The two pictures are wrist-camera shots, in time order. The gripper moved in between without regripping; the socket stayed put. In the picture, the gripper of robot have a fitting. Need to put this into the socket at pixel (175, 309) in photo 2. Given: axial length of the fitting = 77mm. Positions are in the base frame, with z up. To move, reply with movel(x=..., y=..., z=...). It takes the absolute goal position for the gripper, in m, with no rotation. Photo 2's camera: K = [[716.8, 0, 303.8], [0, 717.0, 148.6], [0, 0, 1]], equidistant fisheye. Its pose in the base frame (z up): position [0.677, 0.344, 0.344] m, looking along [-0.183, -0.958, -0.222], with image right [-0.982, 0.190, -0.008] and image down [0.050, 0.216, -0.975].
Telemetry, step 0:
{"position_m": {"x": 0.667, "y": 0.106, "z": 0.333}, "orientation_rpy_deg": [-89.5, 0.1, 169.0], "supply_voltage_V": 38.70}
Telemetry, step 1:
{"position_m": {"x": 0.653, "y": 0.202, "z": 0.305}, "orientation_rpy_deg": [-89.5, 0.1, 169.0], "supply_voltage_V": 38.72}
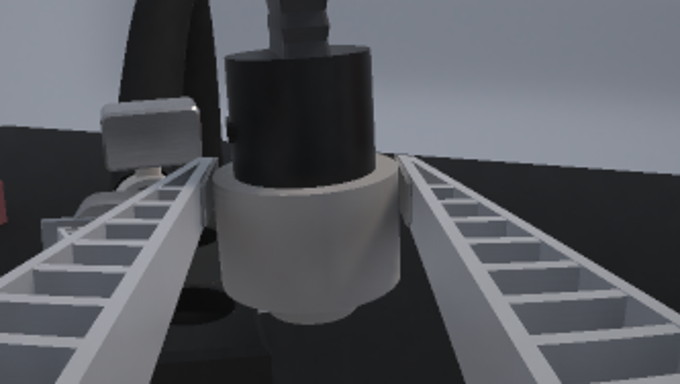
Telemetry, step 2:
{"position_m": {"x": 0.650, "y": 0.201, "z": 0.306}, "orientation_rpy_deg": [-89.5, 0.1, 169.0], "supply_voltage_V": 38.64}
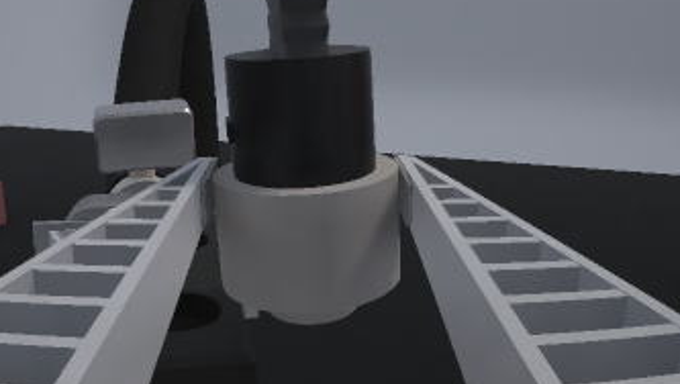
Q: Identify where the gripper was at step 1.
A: {"x": 0.653, "y": 0.202, "z": 0.305}
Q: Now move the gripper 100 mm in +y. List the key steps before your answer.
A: Now at {"x": 0.650, "y": 0.201, "z": 0.306}
Move by {"x": 0.000, "y": 0.100, "z": 0.000}
x: 0.650 + 0.000 = 0.650
y: 0.201 + 0.100 = 0.301
z: 0.306 + 0.000 = 0.306
So: movel(x=0.650, y=0.301, z=0.306)
